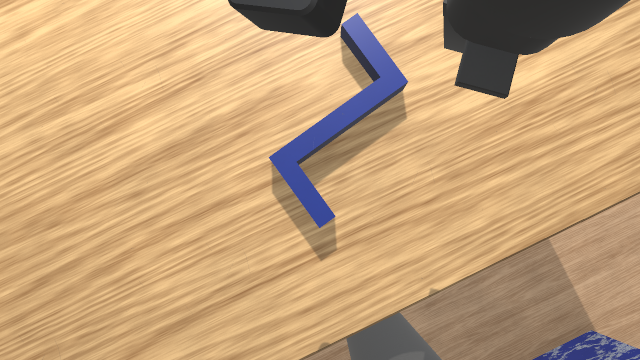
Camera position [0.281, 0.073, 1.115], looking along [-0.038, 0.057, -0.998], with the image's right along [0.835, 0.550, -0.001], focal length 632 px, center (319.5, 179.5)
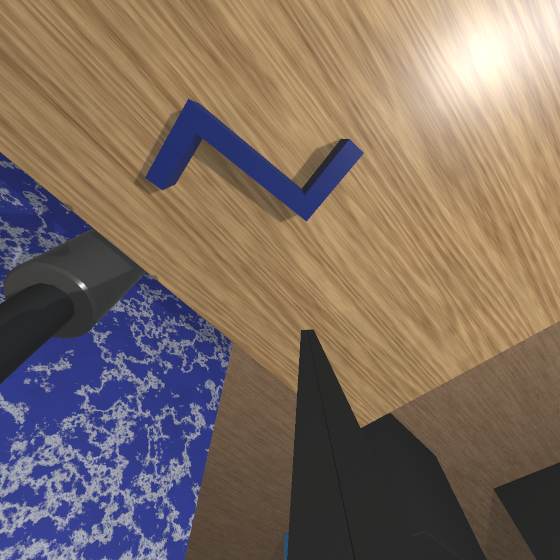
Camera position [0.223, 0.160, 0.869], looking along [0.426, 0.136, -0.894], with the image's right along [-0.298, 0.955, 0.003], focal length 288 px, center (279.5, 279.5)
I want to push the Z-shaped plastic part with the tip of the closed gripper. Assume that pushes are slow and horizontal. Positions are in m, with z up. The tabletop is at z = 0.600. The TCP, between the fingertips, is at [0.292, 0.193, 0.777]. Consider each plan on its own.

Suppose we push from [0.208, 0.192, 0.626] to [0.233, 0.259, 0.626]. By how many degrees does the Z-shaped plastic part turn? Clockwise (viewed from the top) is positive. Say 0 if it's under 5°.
25

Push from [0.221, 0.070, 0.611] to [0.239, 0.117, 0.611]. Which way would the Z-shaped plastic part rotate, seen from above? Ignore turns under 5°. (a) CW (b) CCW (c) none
c
